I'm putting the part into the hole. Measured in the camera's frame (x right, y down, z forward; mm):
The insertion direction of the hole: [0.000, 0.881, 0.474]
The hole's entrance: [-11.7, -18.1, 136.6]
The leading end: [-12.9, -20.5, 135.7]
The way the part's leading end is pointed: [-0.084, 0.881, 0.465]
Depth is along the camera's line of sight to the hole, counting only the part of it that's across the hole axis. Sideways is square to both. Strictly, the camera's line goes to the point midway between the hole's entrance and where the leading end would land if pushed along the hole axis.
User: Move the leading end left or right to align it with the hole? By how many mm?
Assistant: 1.2 mm right

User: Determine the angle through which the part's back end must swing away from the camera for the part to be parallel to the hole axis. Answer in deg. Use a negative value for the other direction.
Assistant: 0

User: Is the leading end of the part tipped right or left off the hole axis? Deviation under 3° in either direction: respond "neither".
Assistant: Left
